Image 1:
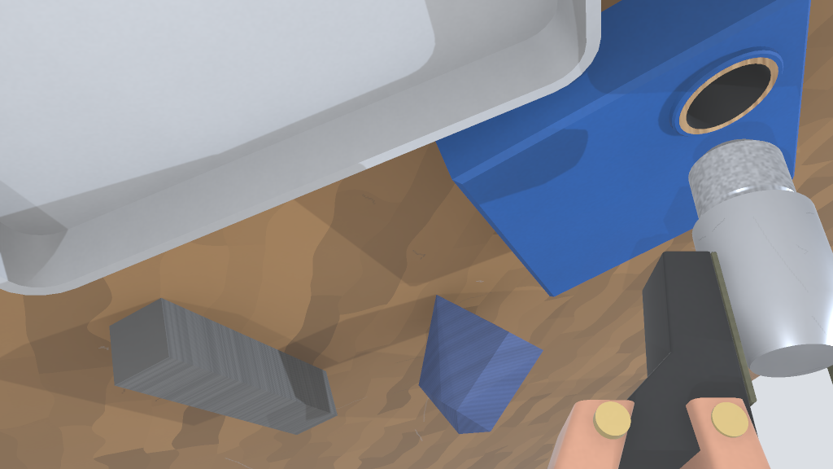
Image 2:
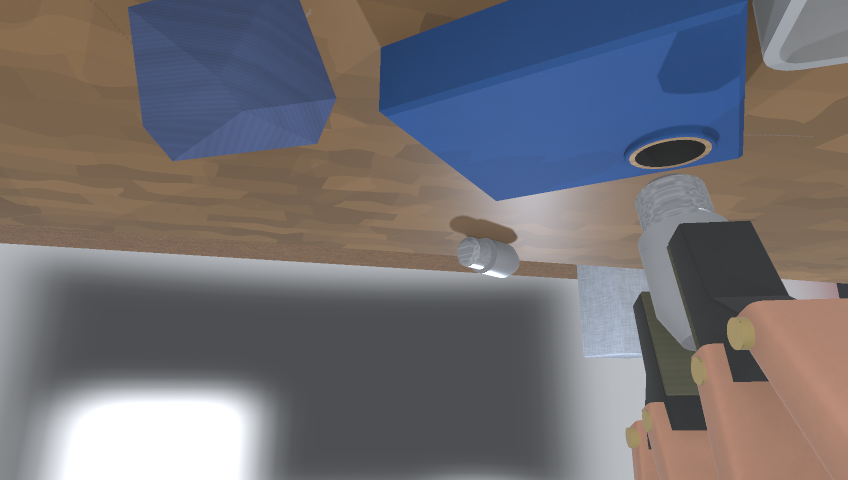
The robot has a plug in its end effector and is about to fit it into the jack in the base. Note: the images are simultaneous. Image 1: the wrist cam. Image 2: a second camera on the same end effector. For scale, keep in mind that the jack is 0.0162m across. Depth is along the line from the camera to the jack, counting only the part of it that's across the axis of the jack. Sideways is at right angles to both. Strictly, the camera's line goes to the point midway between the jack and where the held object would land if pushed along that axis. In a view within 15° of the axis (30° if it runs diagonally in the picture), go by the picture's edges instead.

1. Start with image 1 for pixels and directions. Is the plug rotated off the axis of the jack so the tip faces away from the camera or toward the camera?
Away
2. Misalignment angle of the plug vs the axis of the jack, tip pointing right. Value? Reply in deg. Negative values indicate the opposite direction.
13
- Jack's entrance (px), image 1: (727, 97)
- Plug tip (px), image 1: (731, 159)
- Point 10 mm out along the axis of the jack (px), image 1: (758, 137)
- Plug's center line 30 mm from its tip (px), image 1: (779, 310)
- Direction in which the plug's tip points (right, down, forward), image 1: [0.01, -0.83, 0.55]
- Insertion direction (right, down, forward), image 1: [-0.30, -0.80, 0.51]
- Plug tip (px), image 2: (667, 188)
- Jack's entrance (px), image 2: (669, 154)
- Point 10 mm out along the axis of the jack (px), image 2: (674, 191)
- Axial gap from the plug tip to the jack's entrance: 10.8 mm
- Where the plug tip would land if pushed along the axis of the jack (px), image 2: (661, 146)
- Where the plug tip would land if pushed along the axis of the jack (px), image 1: (700, 115)
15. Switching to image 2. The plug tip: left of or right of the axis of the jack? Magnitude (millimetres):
Left, 1.5 mm
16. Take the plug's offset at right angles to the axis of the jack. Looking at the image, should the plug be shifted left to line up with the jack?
No
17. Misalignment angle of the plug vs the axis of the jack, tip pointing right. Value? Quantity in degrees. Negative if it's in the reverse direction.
-8
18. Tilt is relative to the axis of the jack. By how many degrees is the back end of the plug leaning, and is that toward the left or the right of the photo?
8°, toward the right.
